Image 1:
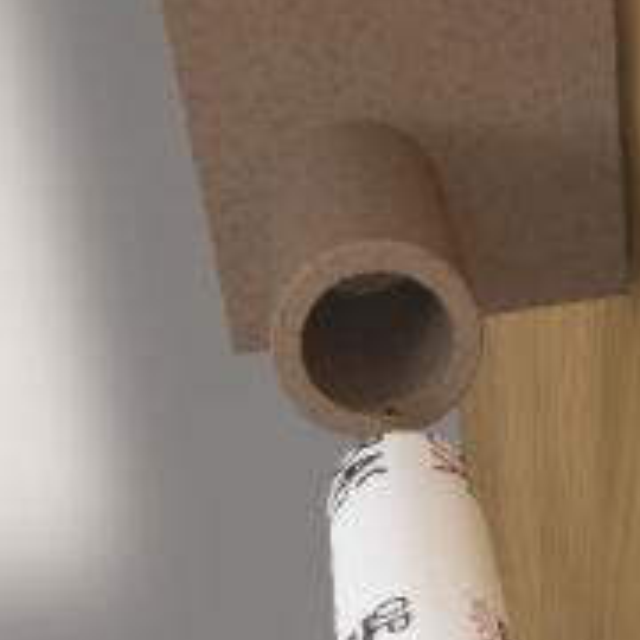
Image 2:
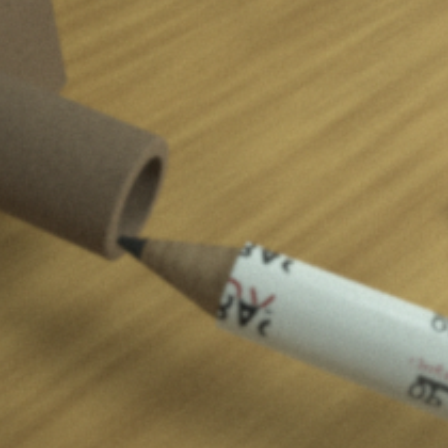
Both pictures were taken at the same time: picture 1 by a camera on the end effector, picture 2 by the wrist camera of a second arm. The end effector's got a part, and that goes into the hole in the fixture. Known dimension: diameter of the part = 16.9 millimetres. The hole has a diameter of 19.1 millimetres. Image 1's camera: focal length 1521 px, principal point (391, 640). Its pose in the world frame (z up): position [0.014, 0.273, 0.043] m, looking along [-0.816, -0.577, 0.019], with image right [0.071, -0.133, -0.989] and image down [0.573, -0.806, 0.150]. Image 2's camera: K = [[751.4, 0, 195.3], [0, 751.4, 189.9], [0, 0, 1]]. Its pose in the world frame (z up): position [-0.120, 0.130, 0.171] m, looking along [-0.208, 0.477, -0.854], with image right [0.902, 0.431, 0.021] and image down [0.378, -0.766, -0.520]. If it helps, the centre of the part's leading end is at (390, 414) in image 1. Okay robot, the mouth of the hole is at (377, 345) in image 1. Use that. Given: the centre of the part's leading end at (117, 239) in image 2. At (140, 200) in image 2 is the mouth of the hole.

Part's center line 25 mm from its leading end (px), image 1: (403, 504)
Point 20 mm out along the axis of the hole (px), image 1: (388, 418)
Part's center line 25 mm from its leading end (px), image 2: (239, 287)
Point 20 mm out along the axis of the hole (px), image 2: (232, 239)
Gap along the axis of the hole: 0.2 mm
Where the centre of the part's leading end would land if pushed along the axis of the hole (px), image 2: (117, 239)
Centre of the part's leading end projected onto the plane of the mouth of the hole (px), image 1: (390, 413)
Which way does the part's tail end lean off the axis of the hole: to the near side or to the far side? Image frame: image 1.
Near side
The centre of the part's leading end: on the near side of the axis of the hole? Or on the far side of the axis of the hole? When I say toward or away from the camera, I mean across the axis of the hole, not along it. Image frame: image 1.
Far side
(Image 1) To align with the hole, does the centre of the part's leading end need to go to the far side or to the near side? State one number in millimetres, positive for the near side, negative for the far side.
+9.5
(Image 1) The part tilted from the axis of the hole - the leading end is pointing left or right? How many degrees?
0 deg
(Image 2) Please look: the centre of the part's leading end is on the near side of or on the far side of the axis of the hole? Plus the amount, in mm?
Near side, 3.7 mm
